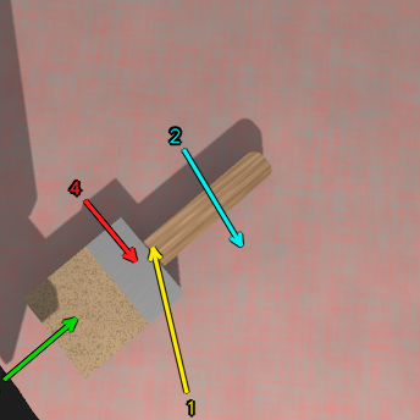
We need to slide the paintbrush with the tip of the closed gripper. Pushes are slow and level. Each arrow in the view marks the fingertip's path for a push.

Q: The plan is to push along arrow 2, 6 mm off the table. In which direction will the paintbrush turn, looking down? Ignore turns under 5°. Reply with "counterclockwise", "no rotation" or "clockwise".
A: clockwise

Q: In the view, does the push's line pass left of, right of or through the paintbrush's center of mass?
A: Right of it

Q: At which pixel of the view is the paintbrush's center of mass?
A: (140, 264)

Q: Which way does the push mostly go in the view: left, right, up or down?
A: down

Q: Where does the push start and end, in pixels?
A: From (184, 150) to (240, 244)
